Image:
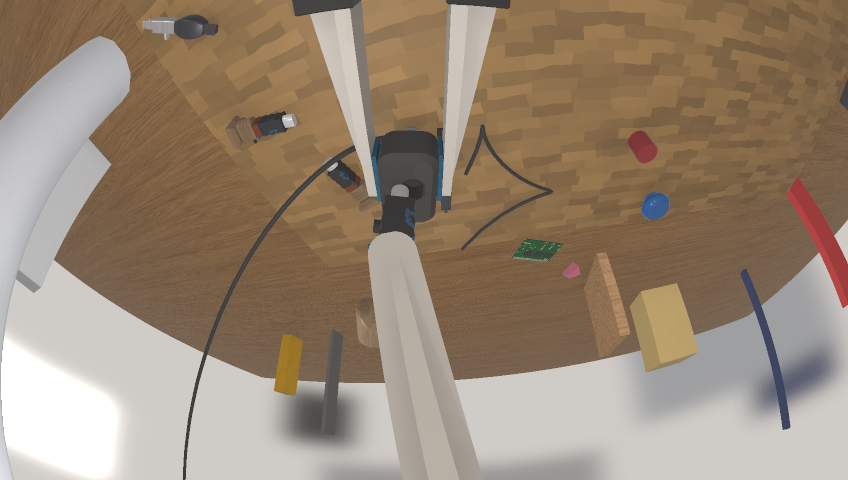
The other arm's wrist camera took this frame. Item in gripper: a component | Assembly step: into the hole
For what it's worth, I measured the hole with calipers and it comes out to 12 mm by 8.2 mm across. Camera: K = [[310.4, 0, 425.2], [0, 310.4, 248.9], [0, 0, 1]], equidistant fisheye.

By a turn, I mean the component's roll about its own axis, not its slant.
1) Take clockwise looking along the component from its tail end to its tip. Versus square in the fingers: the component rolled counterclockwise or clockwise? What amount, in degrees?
clockwise, 8°
